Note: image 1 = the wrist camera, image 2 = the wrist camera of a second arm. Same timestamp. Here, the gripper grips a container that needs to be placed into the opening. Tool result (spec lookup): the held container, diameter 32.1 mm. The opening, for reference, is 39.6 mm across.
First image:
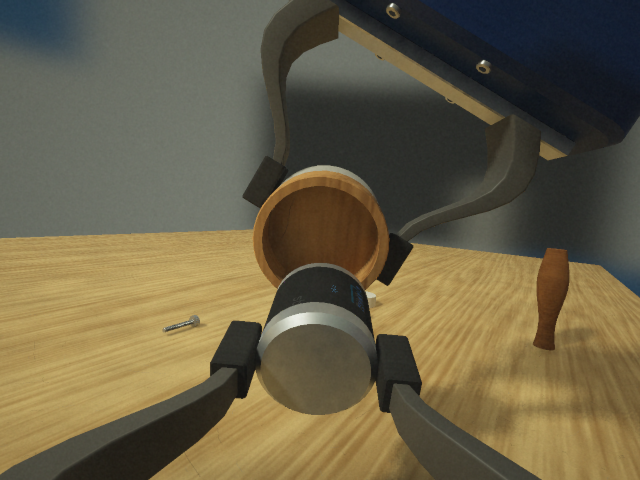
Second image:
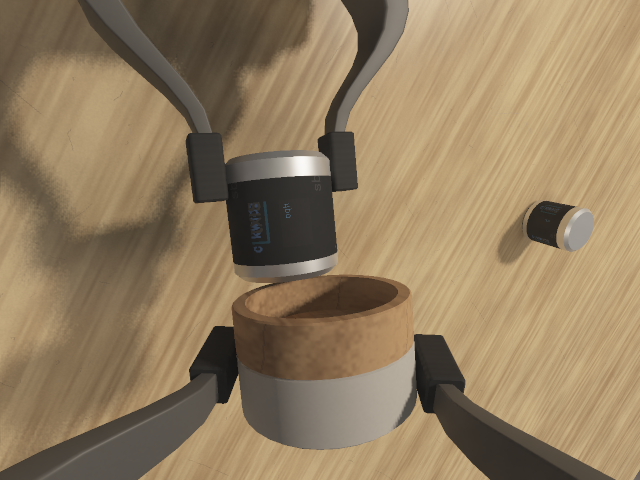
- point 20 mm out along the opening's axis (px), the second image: [315, 217]
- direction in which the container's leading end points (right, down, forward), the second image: [0.09, 0.99, 0.11]

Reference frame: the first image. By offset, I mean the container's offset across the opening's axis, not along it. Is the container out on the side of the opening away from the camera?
Yes

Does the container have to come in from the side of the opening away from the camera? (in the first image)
Yes
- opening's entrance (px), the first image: [320, 244]
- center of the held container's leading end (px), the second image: [287, 271]

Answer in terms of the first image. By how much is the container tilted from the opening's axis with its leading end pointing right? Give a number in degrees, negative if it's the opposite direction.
-1

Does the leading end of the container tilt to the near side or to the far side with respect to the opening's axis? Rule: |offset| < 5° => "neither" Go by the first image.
neither
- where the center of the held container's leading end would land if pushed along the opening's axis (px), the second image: [288, 281]
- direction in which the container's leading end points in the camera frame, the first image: [0.05, -0.33, 0.94]
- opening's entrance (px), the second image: [321, 293]
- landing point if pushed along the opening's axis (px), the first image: [321, 299]
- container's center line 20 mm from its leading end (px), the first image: [318, 336]
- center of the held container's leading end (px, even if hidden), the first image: [321, 303]
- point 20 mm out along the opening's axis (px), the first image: [315, 268]
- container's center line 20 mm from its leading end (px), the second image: [281, 208]
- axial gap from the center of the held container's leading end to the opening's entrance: 3.0 mm
